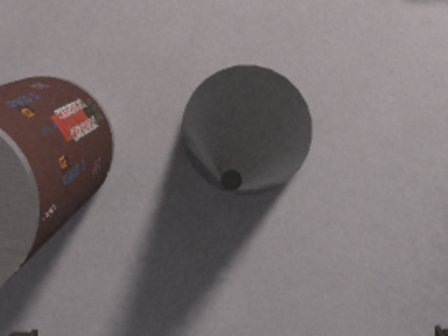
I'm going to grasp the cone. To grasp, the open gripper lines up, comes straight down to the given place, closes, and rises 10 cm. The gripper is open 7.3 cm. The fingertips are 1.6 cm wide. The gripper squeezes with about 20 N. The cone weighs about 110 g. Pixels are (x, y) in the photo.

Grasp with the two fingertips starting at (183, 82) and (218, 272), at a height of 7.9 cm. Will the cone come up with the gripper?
No
